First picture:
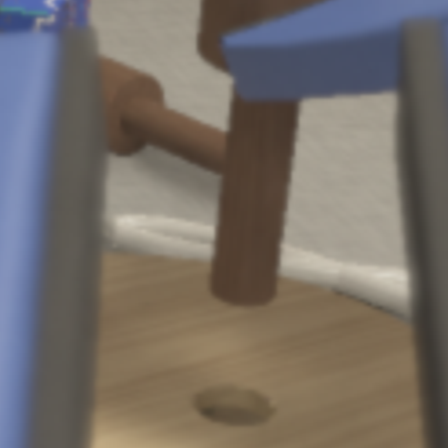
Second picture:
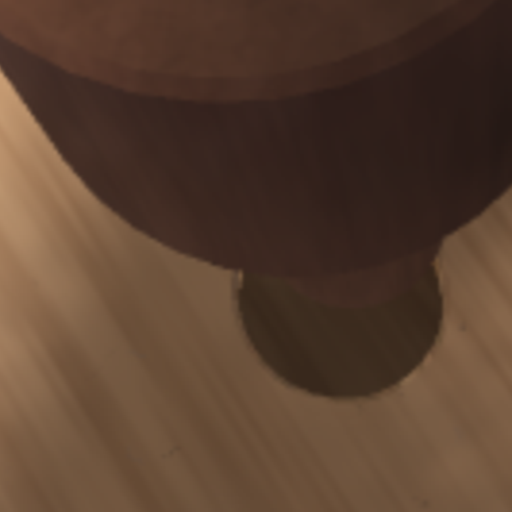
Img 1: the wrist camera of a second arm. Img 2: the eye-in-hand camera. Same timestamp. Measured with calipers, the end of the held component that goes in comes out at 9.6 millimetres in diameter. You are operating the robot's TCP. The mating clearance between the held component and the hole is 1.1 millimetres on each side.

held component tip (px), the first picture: (242, 290)
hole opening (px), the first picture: (234, 405)
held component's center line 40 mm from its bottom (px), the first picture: (274, 29)
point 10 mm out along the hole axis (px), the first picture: (241, 343)
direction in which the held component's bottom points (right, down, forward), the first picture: [-0.07, 0.92, 0.38]
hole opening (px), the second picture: (340, 291)
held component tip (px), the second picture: (349, 210)
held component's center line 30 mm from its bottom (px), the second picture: (307, 40)
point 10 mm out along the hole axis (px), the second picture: (342, 256)
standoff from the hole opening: 18.2 mm
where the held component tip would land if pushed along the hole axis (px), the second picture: (345, 280)
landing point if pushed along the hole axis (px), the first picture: (229, 403)
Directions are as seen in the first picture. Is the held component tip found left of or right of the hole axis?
left
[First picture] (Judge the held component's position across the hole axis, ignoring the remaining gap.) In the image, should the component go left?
No
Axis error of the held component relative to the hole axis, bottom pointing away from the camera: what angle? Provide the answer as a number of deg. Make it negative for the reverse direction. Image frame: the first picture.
4
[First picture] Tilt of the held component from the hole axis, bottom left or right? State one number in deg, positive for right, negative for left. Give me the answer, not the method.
-1
